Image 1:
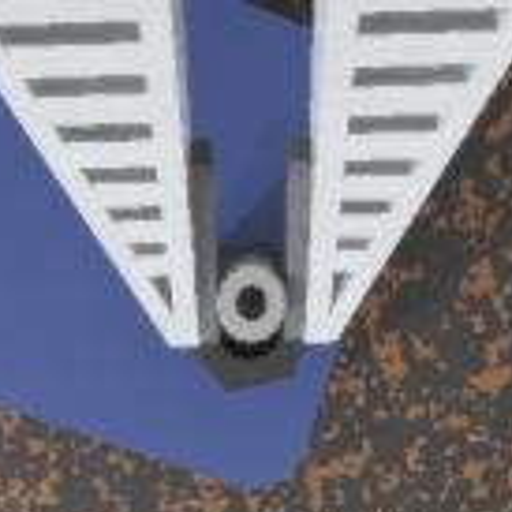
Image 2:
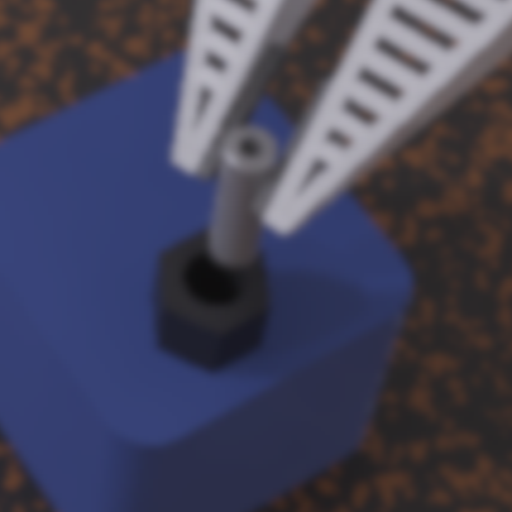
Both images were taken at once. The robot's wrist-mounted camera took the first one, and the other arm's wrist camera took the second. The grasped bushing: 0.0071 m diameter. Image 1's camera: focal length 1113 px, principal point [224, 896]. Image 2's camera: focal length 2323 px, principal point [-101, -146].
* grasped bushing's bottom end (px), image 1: [251, 289]
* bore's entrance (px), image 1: [248, 320]
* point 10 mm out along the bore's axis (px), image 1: [250, 327]
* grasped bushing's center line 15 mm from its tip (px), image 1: [251, 297]
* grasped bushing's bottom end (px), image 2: [234, 244]
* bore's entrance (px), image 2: [214, 278]
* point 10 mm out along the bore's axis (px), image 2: [221, 241]
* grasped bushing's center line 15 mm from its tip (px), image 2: [244, 185]
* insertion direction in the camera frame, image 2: [0.00, 0.65, 0.76]
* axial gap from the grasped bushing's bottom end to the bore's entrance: 5 mm
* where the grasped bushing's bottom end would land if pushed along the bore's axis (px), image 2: [230, 263]
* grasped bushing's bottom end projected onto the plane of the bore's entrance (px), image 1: [250, 287]

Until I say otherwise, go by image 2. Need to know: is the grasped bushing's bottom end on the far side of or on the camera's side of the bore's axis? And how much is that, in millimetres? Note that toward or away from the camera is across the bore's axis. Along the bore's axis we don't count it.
3 mm to the far side

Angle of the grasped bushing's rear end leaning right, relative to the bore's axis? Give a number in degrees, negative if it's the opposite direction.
-1.3

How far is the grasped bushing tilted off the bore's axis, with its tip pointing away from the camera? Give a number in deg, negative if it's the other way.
-0.7

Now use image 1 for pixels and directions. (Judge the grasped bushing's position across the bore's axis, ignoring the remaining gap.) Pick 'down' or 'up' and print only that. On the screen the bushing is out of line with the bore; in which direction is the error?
up

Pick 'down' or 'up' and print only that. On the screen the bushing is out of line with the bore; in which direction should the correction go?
down
